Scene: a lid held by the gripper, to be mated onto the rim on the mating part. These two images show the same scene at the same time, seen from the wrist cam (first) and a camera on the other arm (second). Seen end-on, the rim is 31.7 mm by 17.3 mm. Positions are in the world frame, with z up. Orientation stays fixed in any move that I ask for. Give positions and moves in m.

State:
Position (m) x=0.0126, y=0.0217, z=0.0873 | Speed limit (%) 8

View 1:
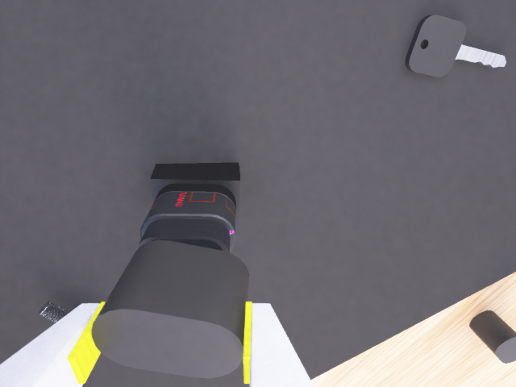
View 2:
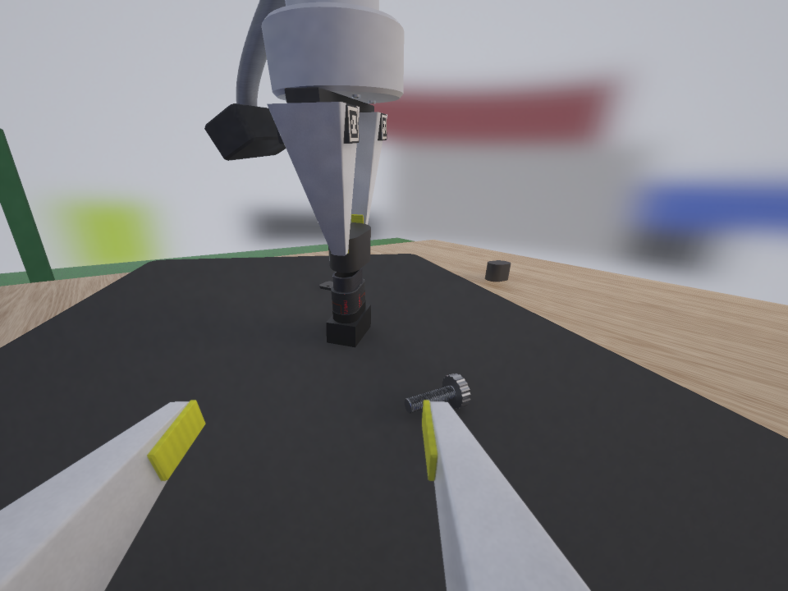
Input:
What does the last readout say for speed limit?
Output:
8%
